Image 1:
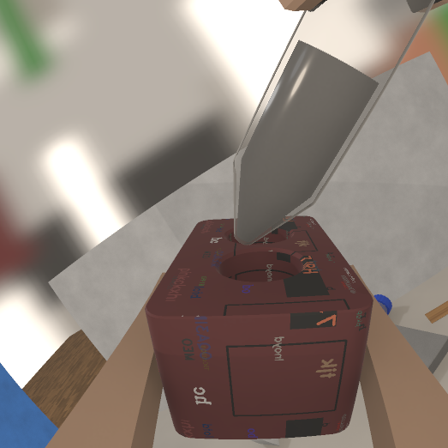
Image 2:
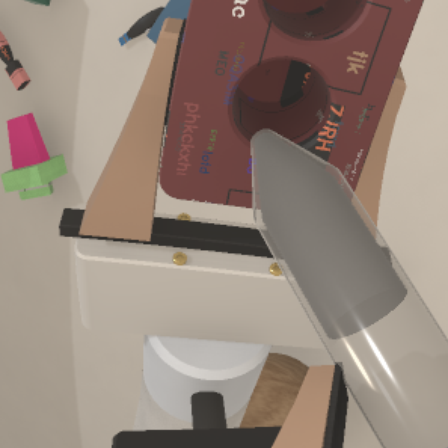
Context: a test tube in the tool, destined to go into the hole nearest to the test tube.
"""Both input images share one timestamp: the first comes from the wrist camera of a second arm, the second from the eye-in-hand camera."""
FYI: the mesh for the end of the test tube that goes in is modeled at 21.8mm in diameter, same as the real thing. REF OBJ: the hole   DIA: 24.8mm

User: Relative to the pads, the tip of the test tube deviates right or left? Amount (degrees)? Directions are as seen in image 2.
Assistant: 29 deg left
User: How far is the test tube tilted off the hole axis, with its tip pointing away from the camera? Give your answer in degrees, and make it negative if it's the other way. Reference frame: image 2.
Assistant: -30
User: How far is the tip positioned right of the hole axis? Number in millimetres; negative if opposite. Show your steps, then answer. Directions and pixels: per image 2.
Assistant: Tip at (261, 137), hole at (282, 107)
Gap along the axis ≈ 9.2 mm
Pushed straight in, it lands at (260, 123)
Its miss has a component of 24.8 px left
Scale that way ≈ 4.05 px/mm
Offset = 24.8 / 4.05 = 6.1 mm
Answer: -6.1
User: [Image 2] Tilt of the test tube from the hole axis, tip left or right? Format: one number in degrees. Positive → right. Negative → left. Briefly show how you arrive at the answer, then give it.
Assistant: Tip at (261, 137)
50 mm back along its center line: (367, 312)
If it were straight, that would be at (280, 256)
The difference has a component of 76.8 px right
At about 5.53 px/mm, that's 76.8 / 5.53 = 13.9 mm
Its back end leans asin(13.9 / 50) = 16° that way, so its tip points left
Answer: -16
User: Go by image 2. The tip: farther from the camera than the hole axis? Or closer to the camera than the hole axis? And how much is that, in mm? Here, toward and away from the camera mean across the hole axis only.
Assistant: 2.9 mm farther
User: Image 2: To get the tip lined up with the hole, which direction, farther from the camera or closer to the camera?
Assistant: Closer
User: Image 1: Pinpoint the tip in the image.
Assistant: (243, 238)
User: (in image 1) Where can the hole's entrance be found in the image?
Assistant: (260, 262)
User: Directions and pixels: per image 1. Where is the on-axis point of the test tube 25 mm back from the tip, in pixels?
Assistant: (286, 159)
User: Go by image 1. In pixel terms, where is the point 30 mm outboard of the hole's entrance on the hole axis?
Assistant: (256, 157)
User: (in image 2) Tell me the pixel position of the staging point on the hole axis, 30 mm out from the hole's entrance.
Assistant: (294, 156)
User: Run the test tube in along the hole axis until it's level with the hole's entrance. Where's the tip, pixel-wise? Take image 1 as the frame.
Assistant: (245, 269)
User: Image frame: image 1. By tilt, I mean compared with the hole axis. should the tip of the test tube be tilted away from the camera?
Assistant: no
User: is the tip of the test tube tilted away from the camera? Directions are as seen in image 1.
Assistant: yes
